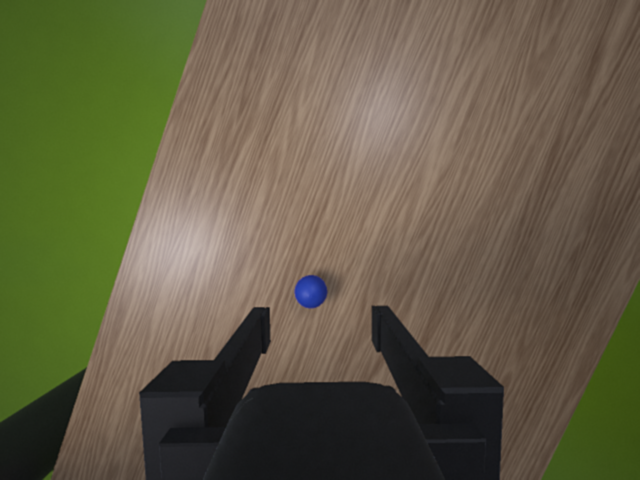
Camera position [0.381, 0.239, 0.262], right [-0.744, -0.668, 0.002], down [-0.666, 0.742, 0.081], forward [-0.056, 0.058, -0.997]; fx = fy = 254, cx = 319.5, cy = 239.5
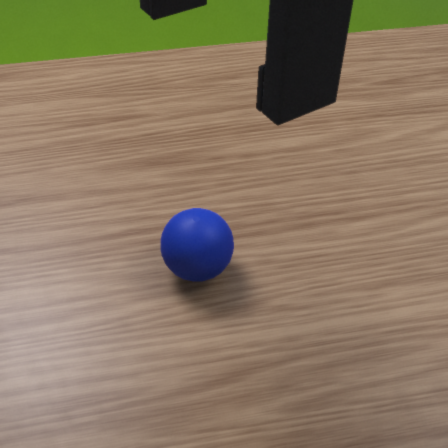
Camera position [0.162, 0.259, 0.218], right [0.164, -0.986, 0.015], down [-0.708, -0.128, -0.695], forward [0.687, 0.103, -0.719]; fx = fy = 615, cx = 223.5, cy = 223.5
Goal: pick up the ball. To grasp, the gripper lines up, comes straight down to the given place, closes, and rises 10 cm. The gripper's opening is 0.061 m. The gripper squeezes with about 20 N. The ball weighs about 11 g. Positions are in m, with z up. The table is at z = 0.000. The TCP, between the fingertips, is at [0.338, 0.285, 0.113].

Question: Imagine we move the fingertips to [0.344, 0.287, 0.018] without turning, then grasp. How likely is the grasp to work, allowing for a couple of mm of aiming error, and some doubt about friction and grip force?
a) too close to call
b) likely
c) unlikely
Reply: b

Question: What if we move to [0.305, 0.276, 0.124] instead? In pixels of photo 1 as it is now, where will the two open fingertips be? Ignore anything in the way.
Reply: [321, 358] and [428, 357]

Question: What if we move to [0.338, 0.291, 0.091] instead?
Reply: [271, 316] and [359, 315]

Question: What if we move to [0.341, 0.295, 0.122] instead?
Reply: [253, 340] and [360, 338]
